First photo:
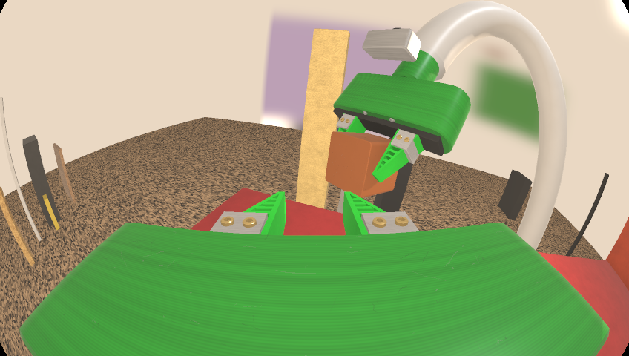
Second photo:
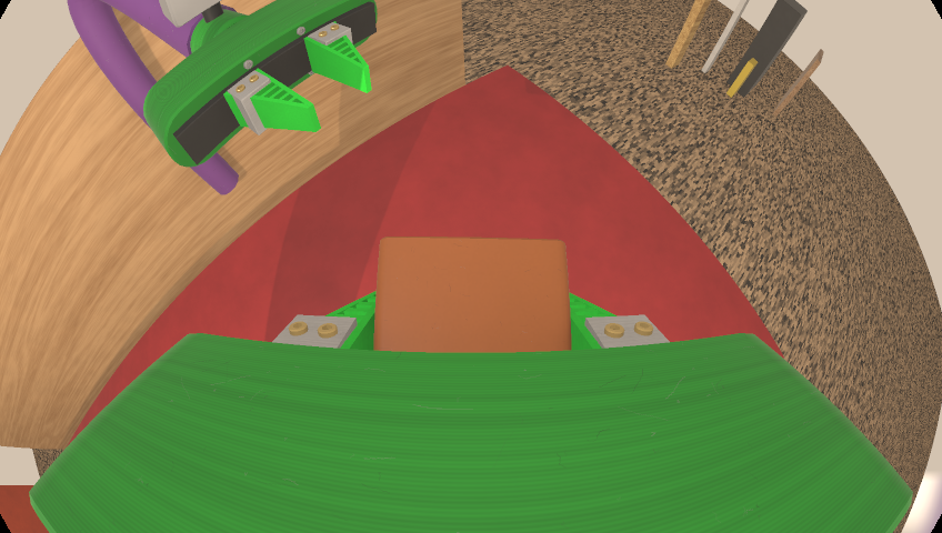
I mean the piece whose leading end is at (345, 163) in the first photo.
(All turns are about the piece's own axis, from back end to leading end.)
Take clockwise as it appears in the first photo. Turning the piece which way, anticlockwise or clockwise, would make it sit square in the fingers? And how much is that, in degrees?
3° clockwise

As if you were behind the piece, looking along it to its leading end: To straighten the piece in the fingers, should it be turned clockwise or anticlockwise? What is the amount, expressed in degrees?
3° anticlockwise

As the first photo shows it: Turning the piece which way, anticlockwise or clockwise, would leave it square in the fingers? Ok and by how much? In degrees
3° clockwise

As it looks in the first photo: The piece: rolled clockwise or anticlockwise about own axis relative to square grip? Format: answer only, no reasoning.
anticlockwise
